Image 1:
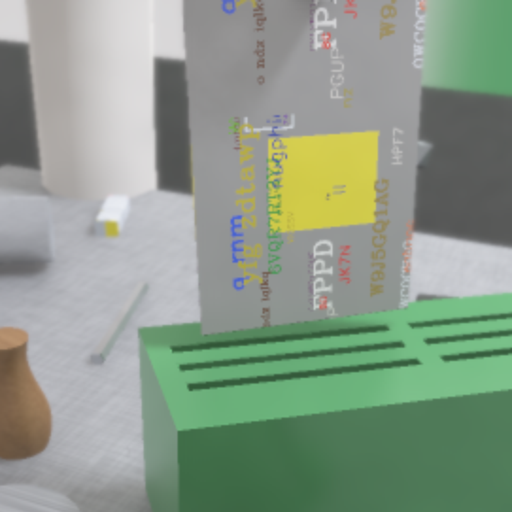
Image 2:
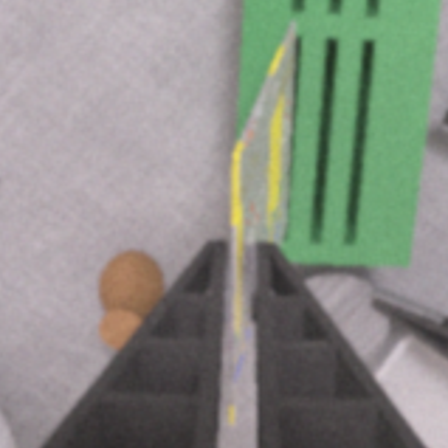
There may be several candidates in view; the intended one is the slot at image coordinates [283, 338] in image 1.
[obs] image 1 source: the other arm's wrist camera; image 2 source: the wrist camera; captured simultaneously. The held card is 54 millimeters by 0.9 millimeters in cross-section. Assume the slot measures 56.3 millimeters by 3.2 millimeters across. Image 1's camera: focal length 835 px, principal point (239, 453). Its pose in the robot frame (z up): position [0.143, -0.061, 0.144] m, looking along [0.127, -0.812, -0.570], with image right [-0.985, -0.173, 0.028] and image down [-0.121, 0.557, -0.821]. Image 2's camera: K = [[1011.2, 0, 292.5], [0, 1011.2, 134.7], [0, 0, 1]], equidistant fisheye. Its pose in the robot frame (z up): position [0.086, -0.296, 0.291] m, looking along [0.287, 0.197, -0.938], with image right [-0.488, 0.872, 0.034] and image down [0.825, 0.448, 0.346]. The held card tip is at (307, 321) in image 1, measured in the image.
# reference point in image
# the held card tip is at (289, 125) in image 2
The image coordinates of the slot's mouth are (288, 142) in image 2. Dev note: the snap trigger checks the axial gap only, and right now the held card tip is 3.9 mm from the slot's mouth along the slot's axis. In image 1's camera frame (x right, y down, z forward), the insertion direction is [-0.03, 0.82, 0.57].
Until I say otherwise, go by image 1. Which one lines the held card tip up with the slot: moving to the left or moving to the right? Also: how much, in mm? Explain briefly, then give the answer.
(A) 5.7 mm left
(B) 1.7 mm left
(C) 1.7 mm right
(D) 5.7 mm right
Tip at (307, 321), slot at (283, 338)
Gap along the axis ≈ 3.9 mm
Pushed straight in, it lands at (306, 335)
Its miss has a component of 23.1 px to the right
Scale that way ≈ 4.03 px/mm
Offset = 23.1 / 4.03 = 5.7 mm
So: A

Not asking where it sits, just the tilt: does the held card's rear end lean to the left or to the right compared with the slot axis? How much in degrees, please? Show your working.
Tip at (307, 321)
50 mm back along its center line: (308, 102)
If it were straight, that would be at (325, 106)
The difference has a component of 17.0 px to the left
At about 4.64 px/mm, that's 17.0 / 4.64 = 3.7 mm
Its rear end leans asin(3.7 / 50) = 4° that way, so its tip points to the right
So: 4° left

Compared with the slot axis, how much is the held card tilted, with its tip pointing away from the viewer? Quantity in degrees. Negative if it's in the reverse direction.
-7

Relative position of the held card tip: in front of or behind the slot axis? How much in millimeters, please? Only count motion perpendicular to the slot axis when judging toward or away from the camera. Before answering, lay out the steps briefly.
Image 1: tip at (307, 321), slot at (283, 338)
Image 2: tip at (289, 125), slot at (288, 142)
Let g be the gap along the axis, d the offset away from image 1's camera, and s the offset to the right in image 1
s ≈ 5.7 mm
In image 1 it looks 4.5 mm out along the axis: 0.89 g + 0.45 d - 0.01 s = 4.5
In image 2 it looks 0.7 mm across the axis (right is positive): -0.88 d + 0.48 s = 0.7
Solving: g = 4.0 mm, d = 2.3 mm
So: 2.3 mm behind
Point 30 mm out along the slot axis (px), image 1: (290, 219)
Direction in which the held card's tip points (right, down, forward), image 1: [0.03, 0.89, 0.46]
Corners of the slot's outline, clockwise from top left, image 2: (289, 35), (302, 36), (287, 242), (275, 241)
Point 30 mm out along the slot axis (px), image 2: (292, 189)
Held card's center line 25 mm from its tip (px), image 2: (277, 164)
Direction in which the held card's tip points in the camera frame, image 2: [0.11, -0.36, 0.93]
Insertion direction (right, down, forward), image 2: [-0.03, -0.35, 0.94]
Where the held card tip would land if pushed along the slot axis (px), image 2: (289, 120)

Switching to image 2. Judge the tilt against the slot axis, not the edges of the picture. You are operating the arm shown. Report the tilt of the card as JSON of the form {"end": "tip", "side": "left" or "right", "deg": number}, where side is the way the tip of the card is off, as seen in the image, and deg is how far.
{"end": "tip", "side": "right", "deg": 8}
